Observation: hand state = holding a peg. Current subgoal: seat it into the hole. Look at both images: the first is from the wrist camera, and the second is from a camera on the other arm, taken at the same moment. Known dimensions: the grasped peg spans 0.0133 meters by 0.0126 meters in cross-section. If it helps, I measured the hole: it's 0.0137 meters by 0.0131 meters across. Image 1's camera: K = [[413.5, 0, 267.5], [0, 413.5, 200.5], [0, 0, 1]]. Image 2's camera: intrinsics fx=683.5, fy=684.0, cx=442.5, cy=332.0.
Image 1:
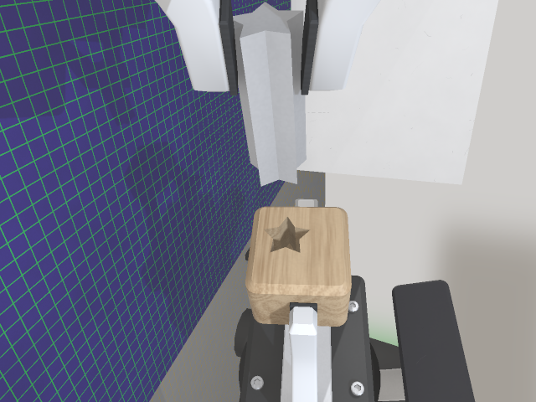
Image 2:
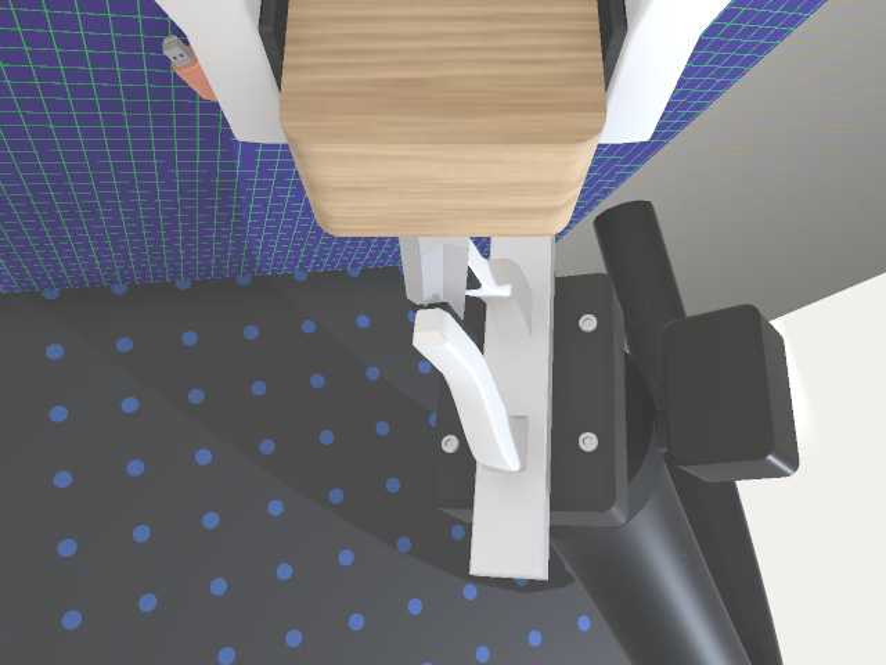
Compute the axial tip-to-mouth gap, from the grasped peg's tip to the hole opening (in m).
0.029 m
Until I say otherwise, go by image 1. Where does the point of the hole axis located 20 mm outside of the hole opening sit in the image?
(282, 189)
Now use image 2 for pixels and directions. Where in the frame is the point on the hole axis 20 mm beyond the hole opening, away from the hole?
(426, 197)
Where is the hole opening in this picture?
(423, 117)
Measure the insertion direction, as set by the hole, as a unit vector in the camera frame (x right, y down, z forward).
[0.00, -0.32, -0.95]
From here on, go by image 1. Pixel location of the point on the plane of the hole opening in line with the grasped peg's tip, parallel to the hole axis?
(285, 240)
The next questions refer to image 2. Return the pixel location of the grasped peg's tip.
(437, 223)
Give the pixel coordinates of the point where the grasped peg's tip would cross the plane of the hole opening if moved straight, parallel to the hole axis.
(436, 115)
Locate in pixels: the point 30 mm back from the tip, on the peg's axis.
(438, 291)
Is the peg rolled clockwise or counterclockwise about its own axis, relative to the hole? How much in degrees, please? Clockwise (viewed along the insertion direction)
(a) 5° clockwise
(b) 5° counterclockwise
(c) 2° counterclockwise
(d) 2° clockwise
b
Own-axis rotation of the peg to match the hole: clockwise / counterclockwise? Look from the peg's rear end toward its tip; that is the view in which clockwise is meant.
Clockwise
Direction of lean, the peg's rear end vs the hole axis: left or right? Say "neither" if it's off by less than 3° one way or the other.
neither
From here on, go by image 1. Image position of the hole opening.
(286, 235)
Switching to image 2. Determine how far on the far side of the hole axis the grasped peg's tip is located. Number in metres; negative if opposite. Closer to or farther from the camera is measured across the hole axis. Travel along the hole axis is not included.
0.000
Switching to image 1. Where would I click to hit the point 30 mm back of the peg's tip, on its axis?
(267, 48)
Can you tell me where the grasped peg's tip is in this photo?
(278, 167)
